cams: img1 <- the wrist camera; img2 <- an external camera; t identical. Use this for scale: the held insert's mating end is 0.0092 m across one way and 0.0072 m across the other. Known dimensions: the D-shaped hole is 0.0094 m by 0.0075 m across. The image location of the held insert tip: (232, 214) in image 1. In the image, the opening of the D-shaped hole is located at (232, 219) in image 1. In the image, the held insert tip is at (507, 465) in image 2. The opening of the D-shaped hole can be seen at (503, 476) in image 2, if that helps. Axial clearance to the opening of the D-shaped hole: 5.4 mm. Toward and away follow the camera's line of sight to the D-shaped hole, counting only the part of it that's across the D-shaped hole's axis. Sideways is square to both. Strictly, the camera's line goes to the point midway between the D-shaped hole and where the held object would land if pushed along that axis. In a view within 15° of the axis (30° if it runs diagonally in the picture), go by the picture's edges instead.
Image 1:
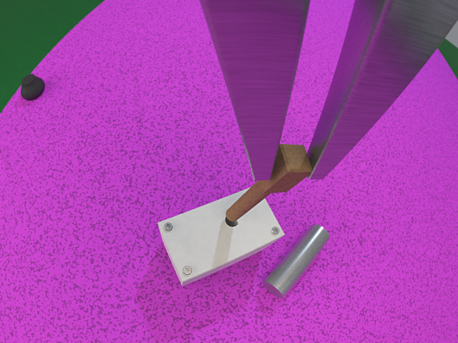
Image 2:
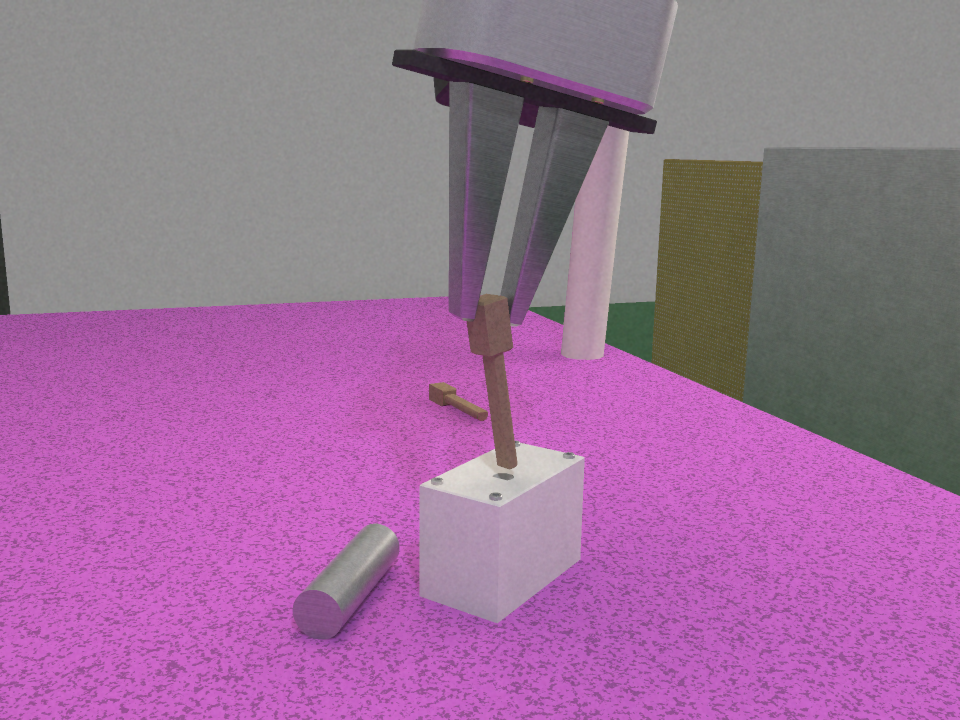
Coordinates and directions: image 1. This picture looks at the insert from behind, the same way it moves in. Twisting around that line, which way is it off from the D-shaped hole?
Clockwise.
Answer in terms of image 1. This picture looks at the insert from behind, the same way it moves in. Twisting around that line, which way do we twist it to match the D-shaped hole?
Counterclockwise.
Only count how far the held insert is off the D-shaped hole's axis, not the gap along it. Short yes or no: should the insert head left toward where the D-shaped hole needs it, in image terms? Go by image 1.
No
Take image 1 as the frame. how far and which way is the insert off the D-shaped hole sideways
1.8 mm left
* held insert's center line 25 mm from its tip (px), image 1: (247, 201)
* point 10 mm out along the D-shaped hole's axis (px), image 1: (235, 215)
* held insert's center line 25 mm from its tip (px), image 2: (500, 413)
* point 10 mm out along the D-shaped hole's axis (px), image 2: (503, 455)
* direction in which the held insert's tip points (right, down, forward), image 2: [0.13, 0.95, 0.30]
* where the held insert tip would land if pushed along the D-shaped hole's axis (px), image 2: (507, 477)
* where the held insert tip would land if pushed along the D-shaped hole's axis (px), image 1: (230, 217)
